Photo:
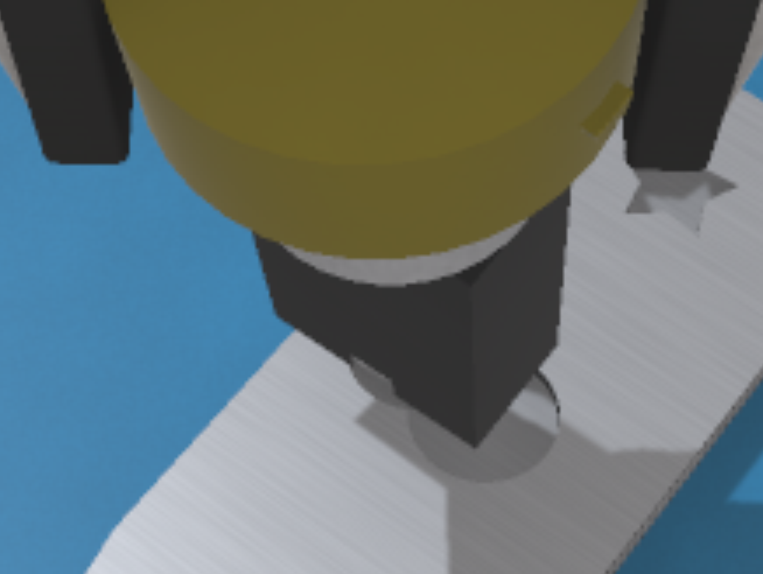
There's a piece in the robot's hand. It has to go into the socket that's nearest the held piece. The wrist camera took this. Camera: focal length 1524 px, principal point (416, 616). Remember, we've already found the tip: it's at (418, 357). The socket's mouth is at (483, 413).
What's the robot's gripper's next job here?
Tilt the piece's upper end 3.8 degrees right and 4.5 degrees away from the camera, pivoting on its tip. Shift the piece 7.2 mm right and 1.0 mm toward the camera. Then slide it straight in.
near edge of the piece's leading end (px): (413, 408)
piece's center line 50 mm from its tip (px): (384, 29)
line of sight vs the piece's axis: 26.5 degrees
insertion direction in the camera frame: [-0.03, 0.36, 0.93]
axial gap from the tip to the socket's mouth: 8.4 mm
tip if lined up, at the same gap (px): (489, 373)
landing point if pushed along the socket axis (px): (416, 398)
